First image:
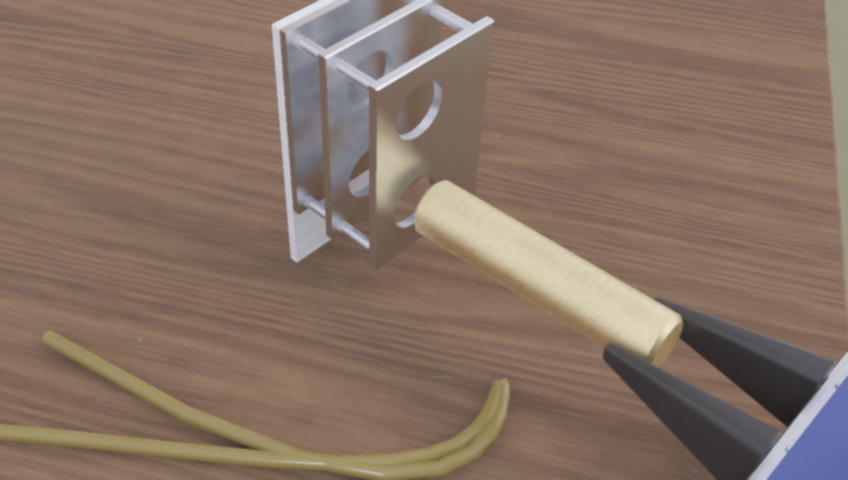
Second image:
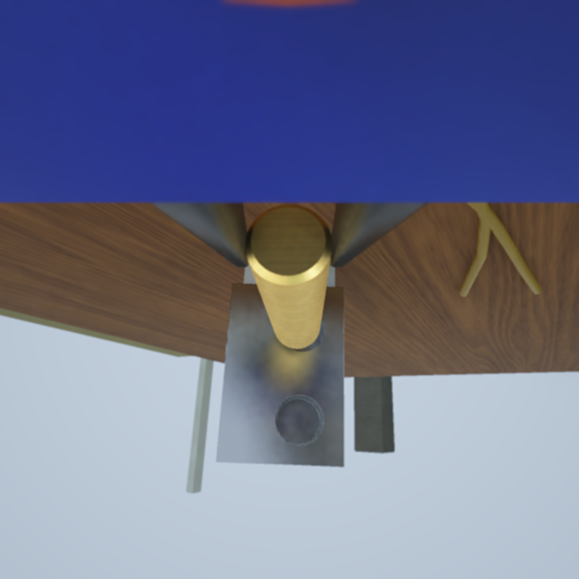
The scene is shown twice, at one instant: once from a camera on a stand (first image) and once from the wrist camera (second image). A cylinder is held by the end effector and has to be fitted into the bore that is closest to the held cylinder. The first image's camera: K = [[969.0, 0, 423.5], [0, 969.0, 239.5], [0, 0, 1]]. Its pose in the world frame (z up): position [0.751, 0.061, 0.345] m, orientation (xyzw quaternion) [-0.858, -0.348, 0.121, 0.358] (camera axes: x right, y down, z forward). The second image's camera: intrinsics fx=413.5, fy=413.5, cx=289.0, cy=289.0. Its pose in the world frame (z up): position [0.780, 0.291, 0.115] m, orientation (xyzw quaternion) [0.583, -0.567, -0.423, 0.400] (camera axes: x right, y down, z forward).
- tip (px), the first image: (430, 205)
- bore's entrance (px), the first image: (415, 201)
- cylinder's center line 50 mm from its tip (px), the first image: (525, 261)
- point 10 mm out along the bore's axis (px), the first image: (432, 213)
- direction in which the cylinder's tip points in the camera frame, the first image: [-0.75, -0.47, 0.46]
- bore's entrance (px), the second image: (302, 329)
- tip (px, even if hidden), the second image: (297, 326)
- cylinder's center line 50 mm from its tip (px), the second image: (294, 302)
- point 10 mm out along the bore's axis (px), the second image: (302, 324)
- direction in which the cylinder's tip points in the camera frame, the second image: [0.04, 0.30, 0.95]
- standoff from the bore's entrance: 6.3 mm
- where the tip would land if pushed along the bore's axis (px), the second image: (296, 329)
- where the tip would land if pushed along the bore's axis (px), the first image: (419, 197)
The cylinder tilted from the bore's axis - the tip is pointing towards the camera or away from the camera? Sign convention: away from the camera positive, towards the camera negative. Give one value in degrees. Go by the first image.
0
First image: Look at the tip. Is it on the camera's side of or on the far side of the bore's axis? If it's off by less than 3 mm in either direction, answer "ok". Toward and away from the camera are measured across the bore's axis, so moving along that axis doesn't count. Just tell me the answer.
ok
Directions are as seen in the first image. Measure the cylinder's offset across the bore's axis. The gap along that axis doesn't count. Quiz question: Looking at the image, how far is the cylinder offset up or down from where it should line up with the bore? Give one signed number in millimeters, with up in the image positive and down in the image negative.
+2.4 mm
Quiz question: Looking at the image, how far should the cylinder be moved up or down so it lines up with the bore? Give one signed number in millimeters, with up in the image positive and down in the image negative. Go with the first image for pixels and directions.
-2.4 mm
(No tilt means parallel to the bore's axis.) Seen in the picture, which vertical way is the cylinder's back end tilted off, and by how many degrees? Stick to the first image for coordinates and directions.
Up, 3°
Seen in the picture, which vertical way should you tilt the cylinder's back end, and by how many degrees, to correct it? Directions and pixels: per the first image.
Down, 3°
